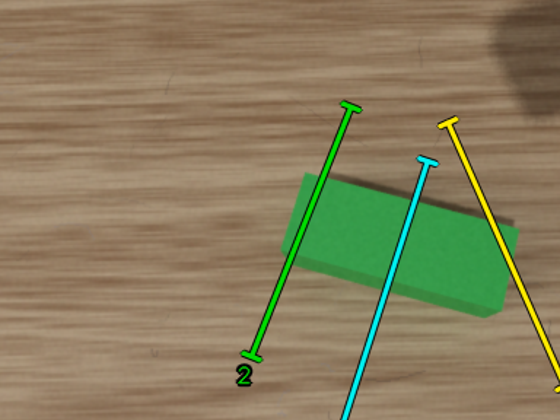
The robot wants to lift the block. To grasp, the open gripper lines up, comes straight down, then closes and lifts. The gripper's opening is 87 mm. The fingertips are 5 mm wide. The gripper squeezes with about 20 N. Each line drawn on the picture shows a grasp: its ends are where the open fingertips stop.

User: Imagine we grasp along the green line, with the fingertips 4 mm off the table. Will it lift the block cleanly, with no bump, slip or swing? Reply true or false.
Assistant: true
